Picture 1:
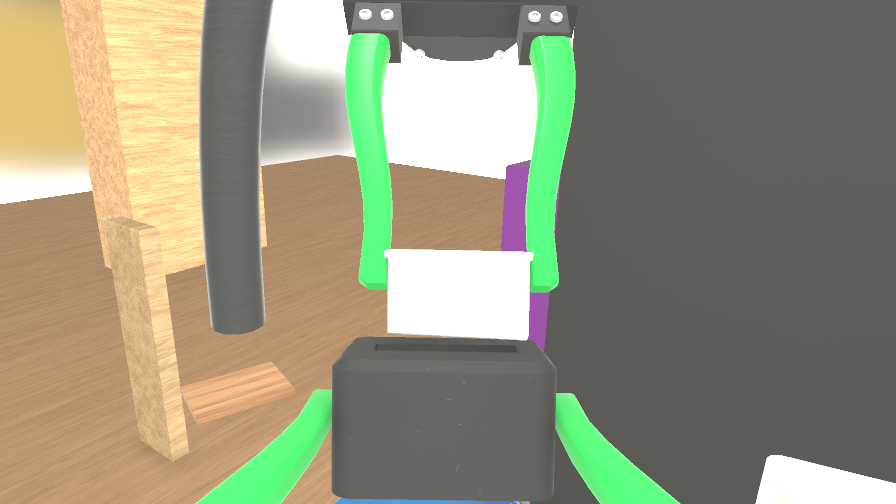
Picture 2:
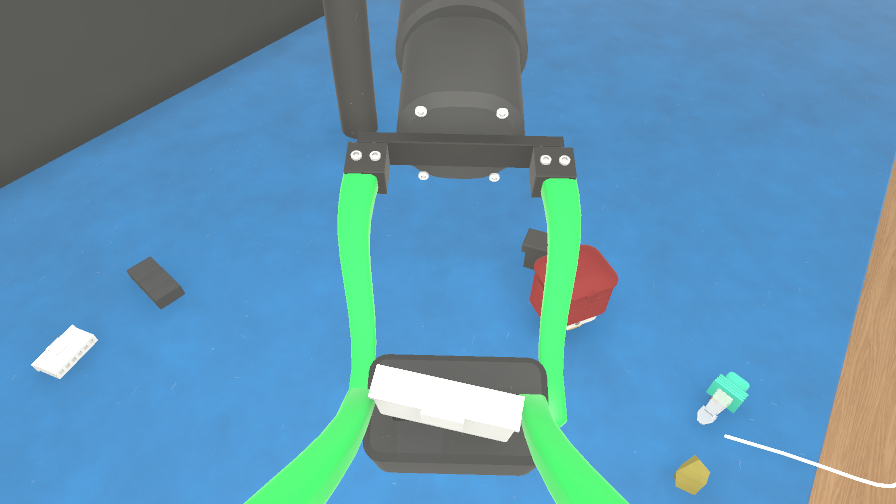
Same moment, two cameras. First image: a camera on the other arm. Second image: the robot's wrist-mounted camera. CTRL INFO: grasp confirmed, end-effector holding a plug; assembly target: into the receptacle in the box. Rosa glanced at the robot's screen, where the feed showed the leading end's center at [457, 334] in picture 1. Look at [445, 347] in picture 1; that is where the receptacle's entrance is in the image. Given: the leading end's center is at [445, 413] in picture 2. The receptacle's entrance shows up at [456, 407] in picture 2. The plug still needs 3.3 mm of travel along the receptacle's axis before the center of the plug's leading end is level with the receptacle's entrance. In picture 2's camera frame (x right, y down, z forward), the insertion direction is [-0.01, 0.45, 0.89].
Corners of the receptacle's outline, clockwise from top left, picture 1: [376, 343], [515, 345], [519, 352], [371, 350]
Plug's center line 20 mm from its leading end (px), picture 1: [458, 263]
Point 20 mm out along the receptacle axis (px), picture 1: [447, 275]
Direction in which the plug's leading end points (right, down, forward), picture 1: [-0.01, 1.00, 0.05]
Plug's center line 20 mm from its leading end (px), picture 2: [446, 399]
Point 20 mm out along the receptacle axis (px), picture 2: [458, 392]
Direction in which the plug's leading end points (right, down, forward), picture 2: [-0.01, 0.45, 0.89]
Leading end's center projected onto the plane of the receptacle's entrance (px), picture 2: [445, 415]
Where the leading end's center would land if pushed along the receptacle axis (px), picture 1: [457, 345]

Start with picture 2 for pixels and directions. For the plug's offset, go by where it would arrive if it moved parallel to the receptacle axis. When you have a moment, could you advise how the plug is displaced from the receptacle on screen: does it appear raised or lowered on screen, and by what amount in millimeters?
Lowered, 2.6 mm

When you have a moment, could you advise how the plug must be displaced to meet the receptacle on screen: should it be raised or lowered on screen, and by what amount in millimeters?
Raised, 2.6 mm

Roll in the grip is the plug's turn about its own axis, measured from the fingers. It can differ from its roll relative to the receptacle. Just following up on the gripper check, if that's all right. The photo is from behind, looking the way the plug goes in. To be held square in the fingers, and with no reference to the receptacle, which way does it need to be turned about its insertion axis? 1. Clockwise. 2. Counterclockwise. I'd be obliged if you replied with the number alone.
2

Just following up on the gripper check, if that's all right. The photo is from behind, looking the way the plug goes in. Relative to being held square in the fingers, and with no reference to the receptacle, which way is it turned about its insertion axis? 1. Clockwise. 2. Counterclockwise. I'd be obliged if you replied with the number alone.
1

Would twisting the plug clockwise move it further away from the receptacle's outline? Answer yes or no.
Yes

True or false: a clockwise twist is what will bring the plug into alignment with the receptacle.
False
